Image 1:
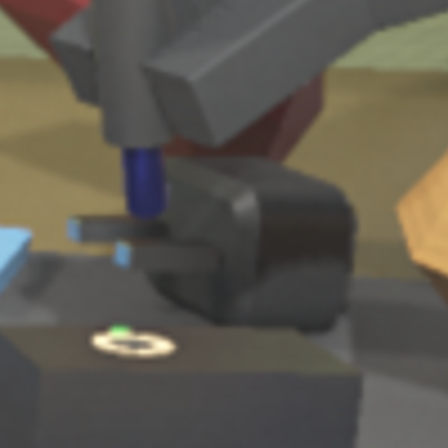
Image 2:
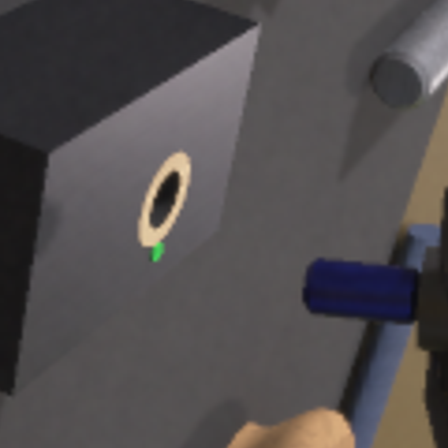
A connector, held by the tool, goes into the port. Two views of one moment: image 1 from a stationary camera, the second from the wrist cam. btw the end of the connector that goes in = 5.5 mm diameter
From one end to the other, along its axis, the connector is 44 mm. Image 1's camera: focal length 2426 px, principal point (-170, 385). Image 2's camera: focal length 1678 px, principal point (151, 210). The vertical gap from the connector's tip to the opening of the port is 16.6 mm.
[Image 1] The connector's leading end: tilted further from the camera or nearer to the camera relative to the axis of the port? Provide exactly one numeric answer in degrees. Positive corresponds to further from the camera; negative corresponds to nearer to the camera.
15

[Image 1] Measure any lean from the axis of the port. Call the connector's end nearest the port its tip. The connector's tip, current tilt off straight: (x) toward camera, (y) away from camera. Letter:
y

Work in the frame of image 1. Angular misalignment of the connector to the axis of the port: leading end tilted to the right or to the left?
Right

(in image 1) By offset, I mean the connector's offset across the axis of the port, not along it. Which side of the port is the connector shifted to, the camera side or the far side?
The far side, 2.6 mm.

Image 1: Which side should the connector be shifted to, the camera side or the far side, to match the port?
The camera side, 2.6 mm.
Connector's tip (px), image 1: (147, 213)
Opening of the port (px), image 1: (132, 343)
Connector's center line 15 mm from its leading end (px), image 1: (138, 103)
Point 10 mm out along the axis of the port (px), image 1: (139, 267)
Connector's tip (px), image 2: (306, 285)
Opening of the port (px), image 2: (164, 199)
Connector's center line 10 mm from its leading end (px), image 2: (411, 296)
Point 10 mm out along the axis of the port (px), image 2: (254, 235)
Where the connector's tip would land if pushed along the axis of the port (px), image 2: (155, 224)
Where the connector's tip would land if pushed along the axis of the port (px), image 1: (135, 339)
